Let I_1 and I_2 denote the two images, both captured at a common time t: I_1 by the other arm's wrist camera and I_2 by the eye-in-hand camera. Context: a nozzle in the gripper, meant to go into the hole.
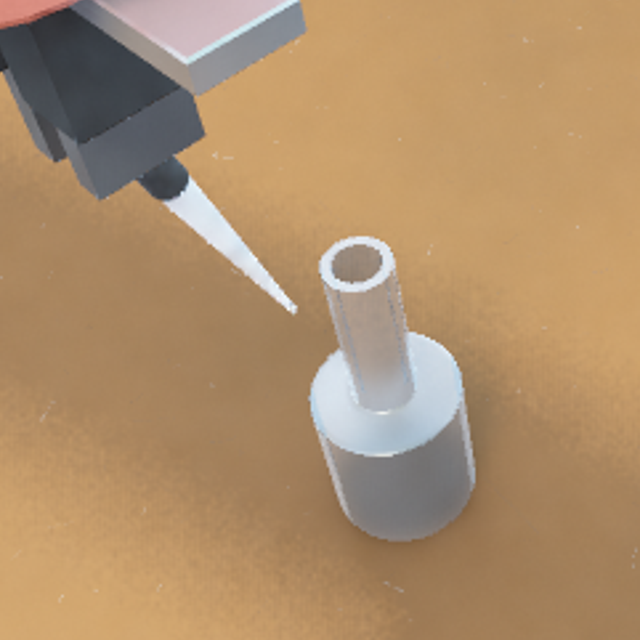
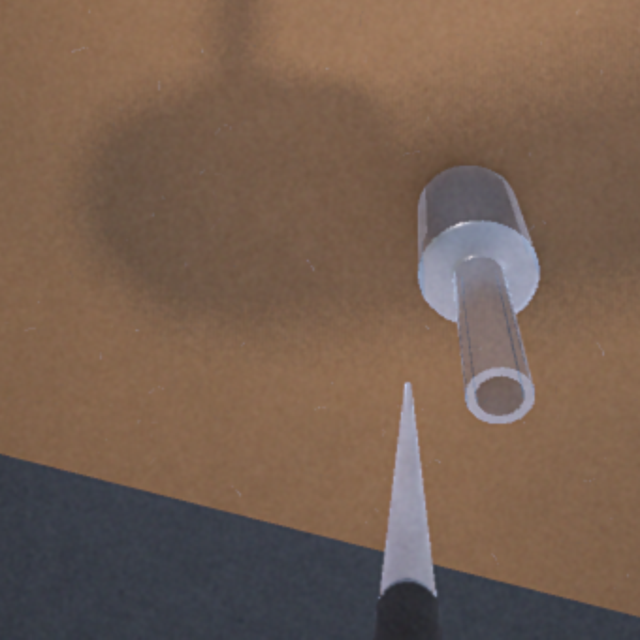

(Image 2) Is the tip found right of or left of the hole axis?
Left
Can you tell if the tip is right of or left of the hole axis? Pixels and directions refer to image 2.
Left
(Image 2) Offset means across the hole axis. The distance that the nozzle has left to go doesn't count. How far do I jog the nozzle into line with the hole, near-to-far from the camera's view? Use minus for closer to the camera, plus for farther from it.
+37.4 mm
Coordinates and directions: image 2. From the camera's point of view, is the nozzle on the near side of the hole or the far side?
The near side.
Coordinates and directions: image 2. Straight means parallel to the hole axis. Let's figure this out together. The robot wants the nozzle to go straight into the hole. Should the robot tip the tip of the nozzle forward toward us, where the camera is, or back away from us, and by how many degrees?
Forward toward us, 17.3 degrees.
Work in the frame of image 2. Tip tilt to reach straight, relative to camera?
17.3° toward the camera.
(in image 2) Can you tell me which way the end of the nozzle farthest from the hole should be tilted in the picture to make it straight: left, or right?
Left
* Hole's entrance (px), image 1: [356, 263]
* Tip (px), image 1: [294, 311]
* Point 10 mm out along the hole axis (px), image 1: [350, 238]
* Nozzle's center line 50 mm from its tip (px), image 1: [184, 198]
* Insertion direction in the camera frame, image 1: [0.06, 0.68, 0.73]
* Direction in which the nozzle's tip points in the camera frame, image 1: [0.27, 0.49, 0.83]
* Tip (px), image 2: [407, 385]
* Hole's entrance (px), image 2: [499, 396]
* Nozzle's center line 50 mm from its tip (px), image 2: [407, 575]
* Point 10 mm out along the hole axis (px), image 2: [505, 425]
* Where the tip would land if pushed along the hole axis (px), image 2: [409, 292]
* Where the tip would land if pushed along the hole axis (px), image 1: [319, 395]
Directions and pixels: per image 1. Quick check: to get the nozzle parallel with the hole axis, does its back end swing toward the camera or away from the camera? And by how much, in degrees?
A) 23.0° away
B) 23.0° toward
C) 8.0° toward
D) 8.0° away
D
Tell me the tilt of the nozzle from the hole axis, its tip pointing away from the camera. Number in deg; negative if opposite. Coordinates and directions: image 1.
8.0
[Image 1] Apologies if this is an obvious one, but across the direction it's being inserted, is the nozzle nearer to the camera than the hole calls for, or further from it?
nearer
